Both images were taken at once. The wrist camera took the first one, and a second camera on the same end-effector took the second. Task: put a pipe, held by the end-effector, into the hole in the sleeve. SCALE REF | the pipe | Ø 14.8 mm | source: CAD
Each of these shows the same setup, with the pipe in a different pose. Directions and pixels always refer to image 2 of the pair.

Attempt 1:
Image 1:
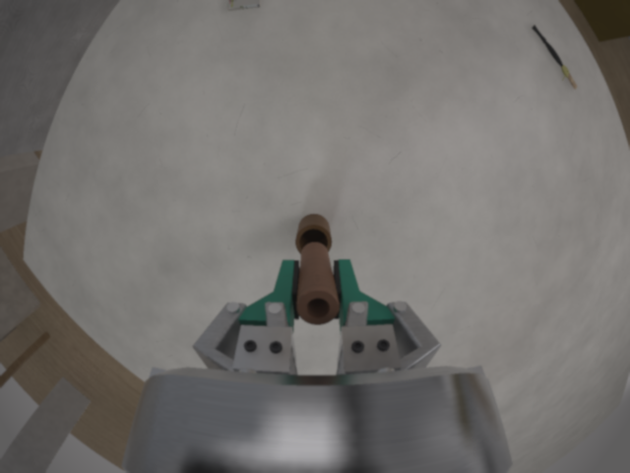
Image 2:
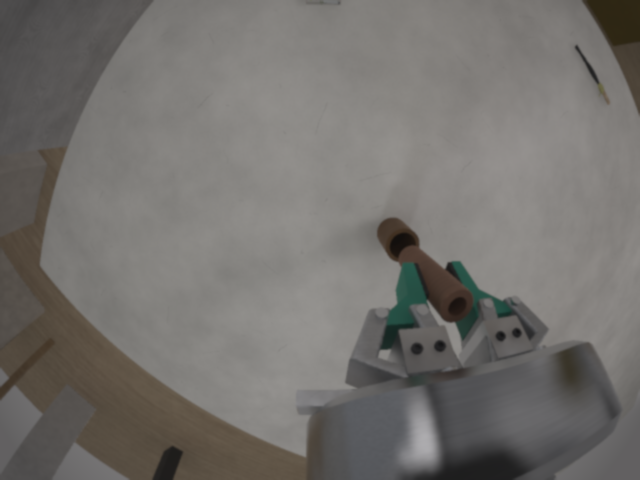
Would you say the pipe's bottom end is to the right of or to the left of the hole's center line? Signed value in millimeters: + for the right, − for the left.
+1

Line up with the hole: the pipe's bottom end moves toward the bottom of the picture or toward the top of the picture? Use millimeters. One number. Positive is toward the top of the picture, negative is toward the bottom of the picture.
+2

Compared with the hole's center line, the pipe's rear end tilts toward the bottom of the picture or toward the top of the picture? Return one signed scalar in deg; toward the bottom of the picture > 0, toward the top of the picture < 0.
-3.2

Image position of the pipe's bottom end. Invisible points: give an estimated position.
(411, 258)

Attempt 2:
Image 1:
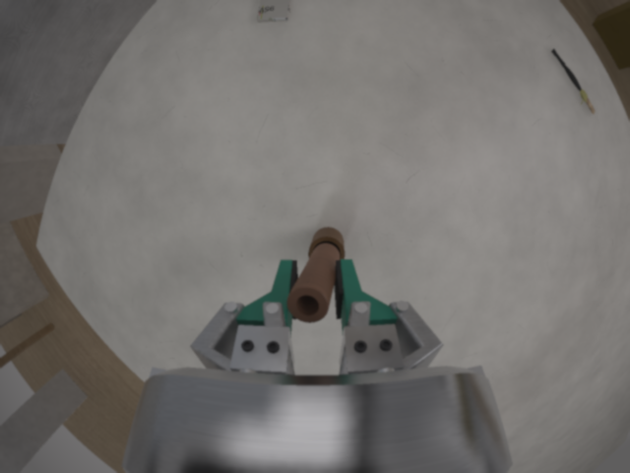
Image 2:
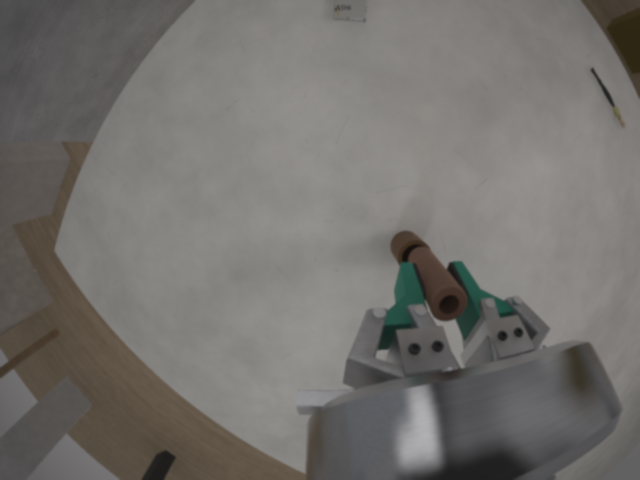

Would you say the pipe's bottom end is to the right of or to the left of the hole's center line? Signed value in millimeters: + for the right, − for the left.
0

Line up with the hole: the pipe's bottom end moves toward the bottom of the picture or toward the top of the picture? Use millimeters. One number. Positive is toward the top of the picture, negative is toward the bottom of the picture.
-3

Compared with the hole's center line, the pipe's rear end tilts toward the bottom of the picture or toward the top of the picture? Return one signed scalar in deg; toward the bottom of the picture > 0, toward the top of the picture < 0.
-0.2

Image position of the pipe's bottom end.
(421, 259)

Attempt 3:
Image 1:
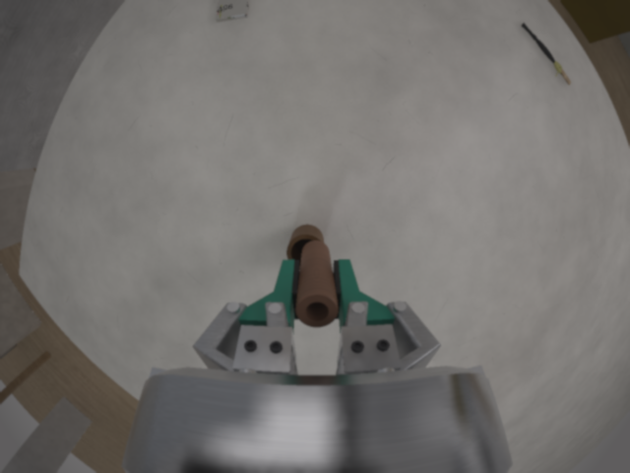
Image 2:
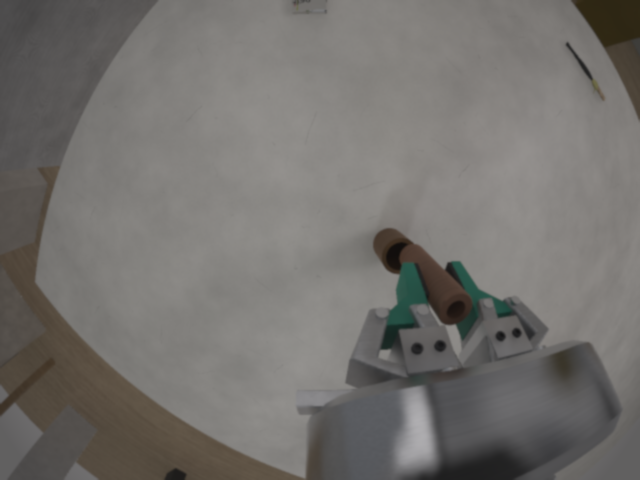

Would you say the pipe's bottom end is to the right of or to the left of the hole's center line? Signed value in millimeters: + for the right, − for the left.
+6

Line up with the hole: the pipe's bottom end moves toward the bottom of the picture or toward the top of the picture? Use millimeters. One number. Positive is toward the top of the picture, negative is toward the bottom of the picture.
-1

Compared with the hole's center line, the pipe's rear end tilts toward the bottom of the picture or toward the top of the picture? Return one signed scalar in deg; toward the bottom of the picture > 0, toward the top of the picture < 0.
+3.8

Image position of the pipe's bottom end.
(412, 256)

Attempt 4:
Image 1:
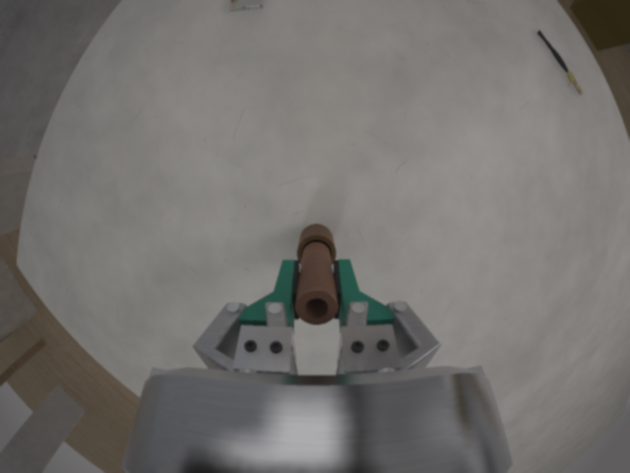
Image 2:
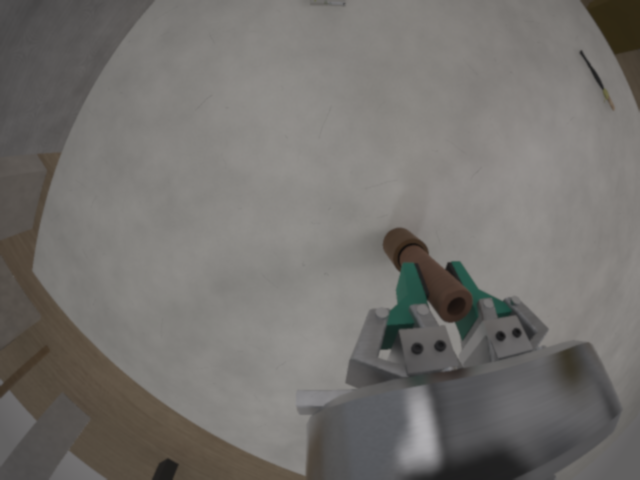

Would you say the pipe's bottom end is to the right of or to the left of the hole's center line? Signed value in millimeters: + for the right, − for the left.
0

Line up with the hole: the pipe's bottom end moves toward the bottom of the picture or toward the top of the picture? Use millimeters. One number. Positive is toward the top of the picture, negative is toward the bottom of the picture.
0

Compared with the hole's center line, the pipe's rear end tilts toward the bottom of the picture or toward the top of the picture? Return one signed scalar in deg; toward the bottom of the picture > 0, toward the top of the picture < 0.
-0.2

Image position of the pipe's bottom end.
(412, 258)

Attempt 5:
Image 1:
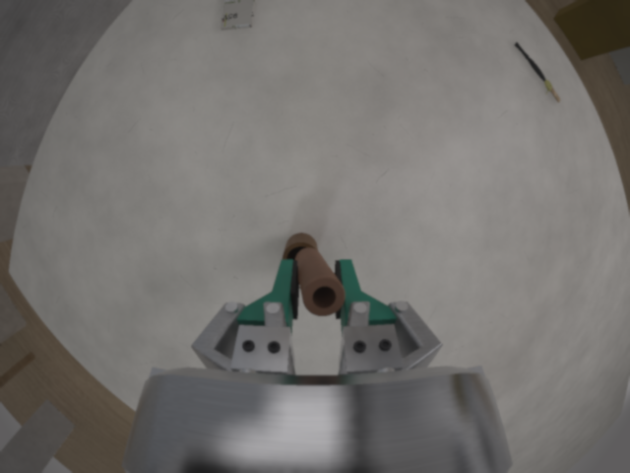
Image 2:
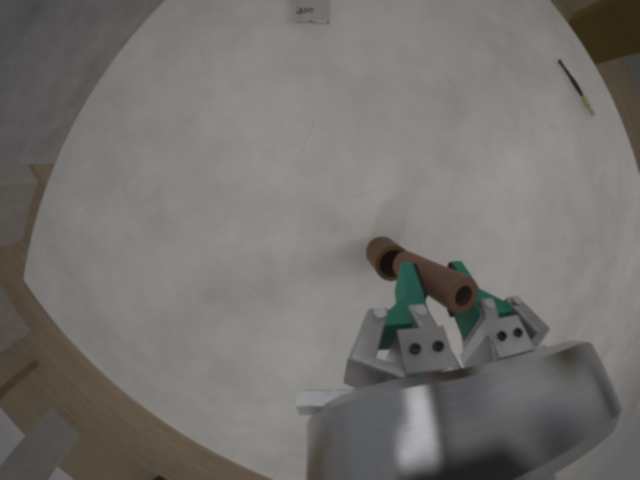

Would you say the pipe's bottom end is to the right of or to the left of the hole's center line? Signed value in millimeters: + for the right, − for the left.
+4

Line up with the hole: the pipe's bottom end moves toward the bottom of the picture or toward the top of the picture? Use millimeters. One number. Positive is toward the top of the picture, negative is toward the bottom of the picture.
-2

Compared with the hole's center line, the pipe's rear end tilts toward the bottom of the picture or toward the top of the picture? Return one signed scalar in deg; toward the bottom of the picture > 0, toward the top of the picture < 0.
-4.3

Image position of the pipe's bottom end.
(405, 264)

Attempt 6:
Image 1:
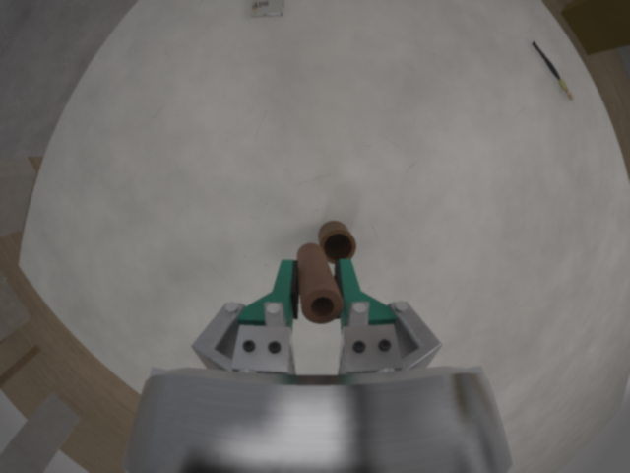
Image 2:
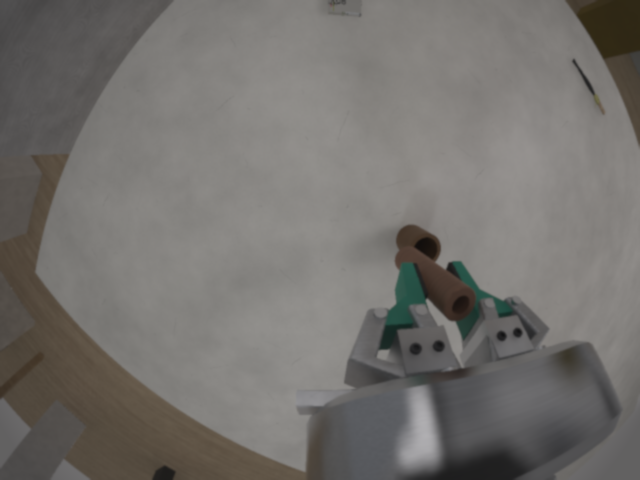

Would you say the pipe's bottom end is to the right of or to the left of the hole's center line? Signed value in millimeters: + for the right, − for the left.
-16

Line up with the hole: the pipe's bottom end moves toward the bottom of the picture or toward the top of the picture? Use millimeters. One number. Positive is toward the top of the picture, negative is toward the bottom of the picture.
+1

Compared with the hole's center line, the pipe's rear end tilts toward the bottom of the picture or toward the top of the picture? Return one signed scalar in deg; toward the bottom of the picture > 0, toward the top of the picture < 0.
+0.2

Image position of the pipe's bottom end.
(407, 259)
